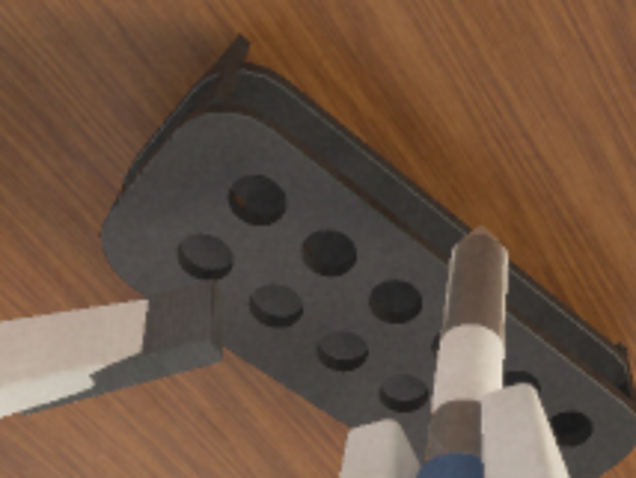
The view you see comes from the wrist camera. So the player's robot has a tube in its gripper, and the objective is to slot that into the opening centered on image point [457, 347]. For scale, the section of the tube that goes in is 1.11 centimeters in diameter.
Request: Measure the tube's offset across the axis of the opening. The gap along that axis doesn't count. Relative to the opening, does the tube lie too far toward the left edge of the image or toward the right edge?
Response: It lies too far toward the right edge.

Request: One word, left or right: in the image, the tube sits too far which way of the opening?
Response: right

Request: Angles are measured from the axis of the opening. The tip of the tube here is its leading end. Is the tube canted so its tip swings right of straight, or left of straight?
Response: Right

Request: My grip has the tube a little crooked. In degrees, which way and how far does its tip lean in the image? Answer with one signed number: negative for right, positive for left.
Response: -4°

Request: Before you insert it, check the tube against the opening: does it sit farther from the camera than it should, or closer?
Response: Closer
